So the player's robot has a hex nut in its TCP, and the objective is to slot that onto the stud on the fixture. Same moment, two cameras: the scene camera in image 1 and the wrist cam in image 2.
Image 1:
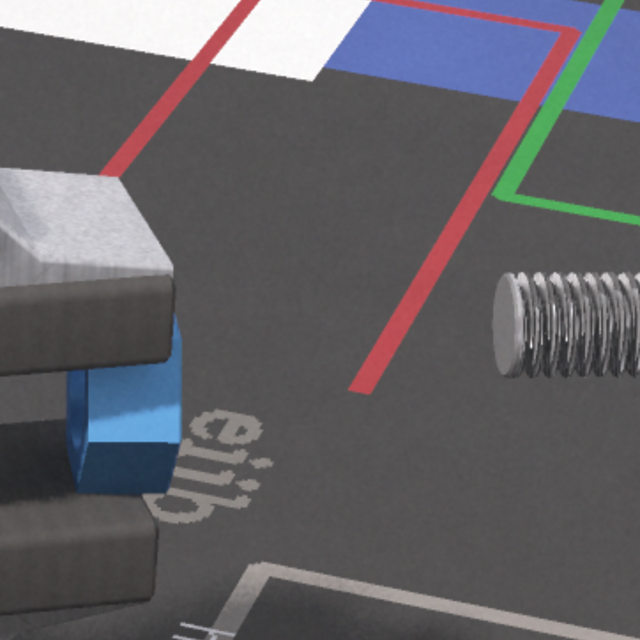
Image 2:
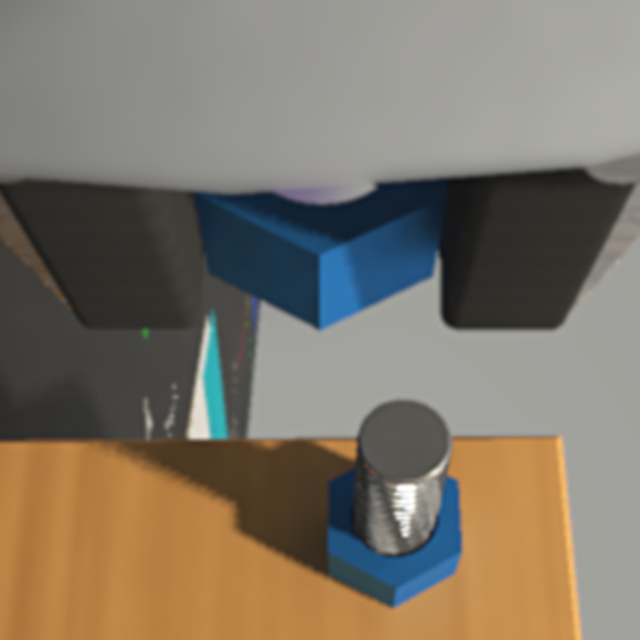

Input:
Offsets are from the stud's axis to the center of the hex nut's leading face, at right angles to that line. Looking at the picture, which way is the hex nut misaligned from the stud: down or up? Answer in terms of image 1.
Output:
Down

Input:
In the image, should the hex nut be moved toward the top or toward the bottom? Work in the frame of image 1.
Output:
Top

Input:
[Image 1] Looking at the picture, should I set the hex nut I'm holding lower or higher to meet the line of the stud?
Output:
higher

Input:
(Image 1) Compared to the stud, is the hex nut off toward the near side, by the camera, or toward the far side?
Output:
Toward the far side, 5.6 mm.

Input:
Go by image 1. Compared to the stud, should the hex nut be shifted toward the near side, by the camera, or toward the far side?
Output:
Toward the near side, 5.6 mm.
